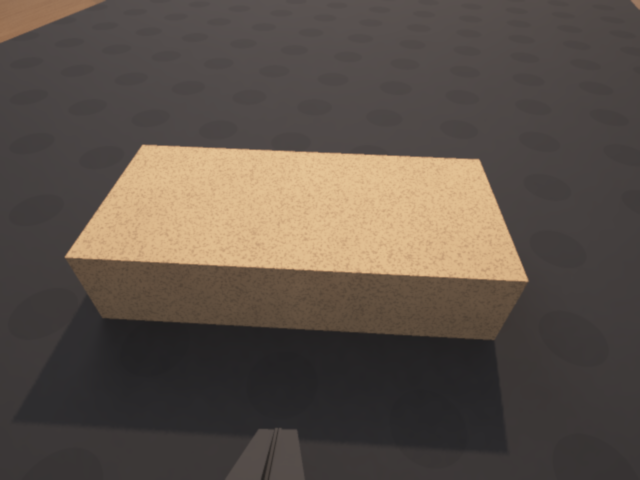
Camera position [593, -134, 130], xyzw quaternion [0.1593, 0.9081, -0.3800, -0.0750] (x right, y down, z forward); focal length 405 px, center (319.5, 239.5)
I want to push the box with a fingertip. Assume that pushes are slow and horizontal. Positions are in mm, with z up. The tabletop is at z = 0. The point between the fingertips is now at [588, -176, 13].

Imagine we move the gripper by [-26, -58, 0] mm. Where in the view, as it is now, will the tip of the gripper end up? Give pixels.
[302, 266]

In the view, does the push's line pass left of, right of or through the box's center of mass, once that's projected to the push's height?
Through it

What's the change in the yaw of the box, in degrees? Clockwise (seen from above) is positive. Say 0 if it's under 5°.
0
